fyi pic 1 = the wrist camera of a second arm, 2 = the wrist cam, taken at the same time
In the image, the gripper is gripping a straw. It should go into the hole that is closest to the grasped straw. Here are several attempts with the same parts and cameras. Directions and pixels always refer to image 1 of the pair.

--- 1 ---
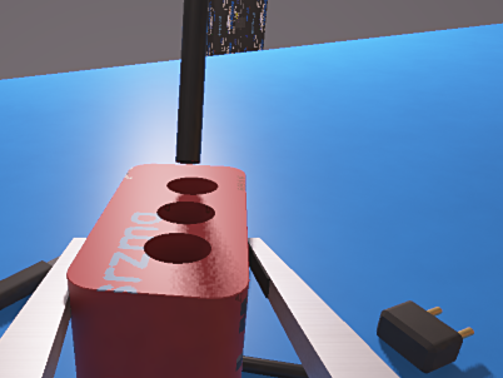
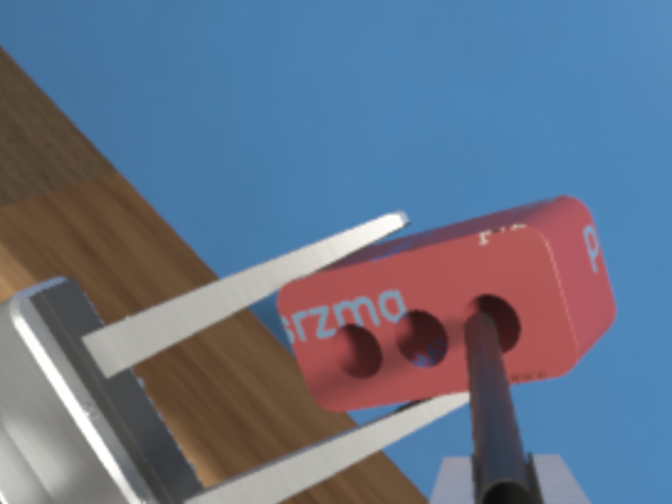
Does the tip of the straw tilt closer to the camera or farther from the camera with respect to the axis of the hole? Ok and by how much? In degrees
Closer, 27°
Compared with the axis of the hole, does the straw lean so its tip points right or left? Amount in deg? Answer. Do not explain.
Left, 2°
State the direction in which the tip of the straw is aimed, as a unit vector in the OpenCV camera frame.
[-0.05, 1.00, -0.02]

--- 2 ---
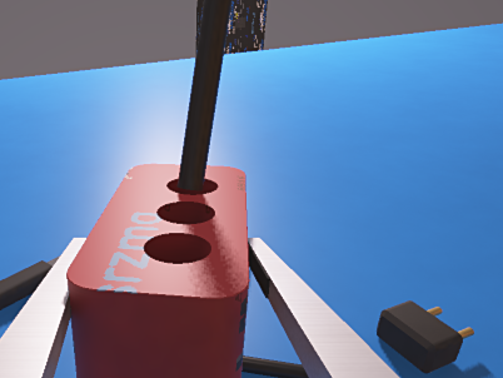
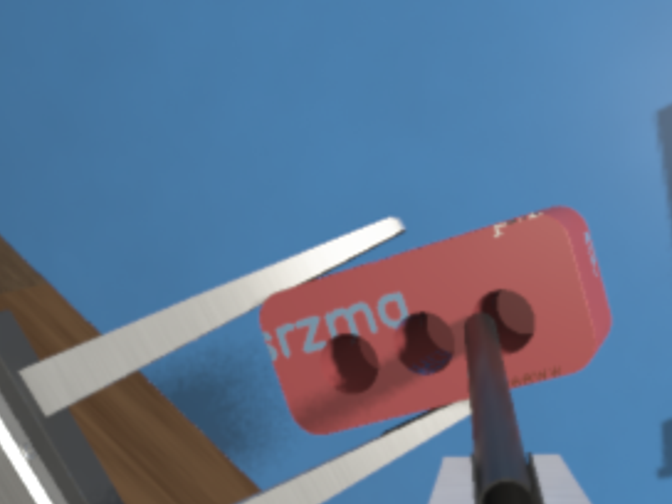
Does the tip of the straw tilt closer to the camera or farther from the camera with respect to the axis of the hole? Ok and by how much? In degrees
Closer, 14°
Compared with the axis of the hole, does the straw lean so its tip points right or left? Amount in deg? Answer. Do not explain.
Left, 7°
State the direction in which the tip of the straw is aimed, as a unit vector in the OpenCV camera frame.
[-0.13, 0.97, 0.21]

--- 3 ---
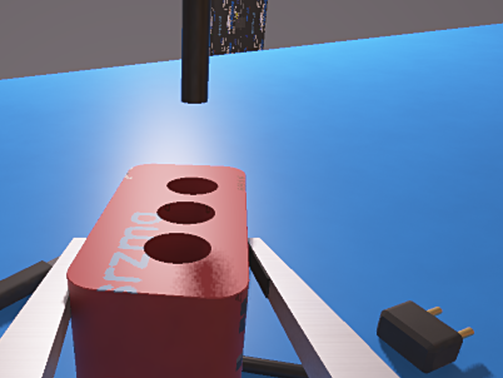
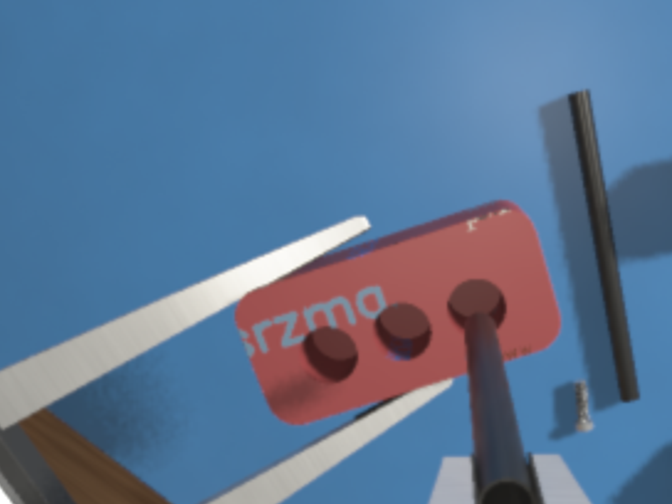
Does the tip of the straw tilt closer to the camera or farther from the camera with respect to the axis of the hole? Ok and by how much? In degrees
0°
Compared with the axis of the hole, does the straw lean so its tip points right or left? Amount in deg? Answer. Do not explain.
0°
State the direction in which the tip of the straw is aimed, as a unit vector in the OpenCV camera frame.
[0.01, 0.90, 0.44]

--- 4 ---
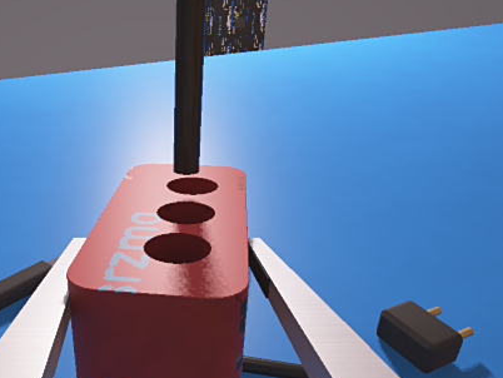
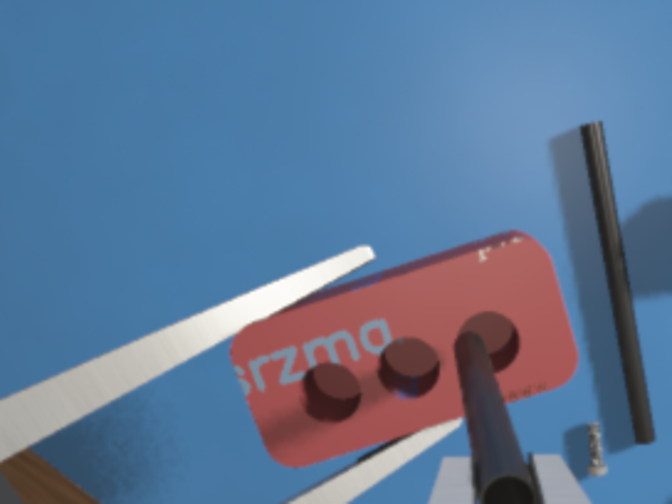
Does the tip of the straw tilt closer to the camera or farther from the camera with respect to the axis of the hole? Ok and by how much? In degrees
Closer, 1°
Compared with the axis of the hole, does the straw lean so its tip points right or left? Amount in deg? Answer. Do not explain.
Left, 1°
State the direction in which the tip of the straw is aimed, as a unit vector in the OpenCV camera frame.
[0.00, 0.91, 0.42]

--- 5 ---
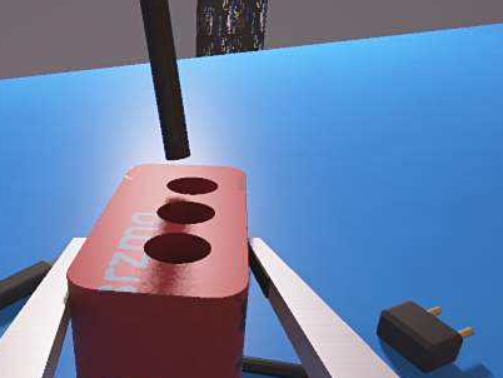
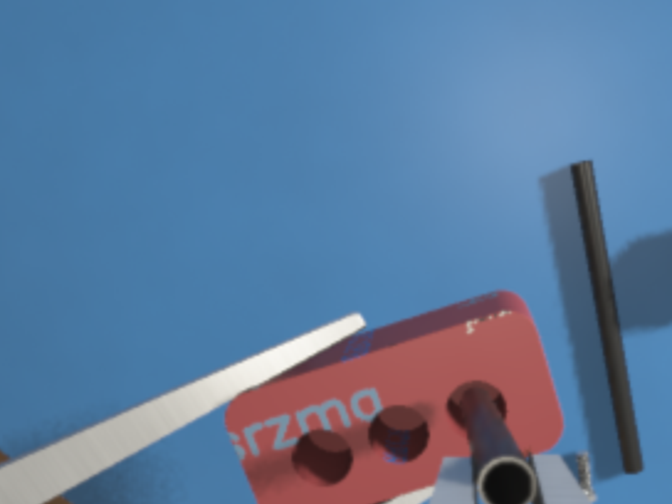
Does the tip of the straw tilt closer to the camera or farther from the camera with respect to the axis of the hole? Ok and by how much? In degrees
Closer, 5°
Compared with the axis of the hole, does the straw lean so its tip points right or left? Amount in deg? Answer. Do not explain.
Right, 9°
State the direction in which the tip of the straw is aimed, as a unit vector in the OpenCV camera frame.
[0.17, 0.92, 0.35]
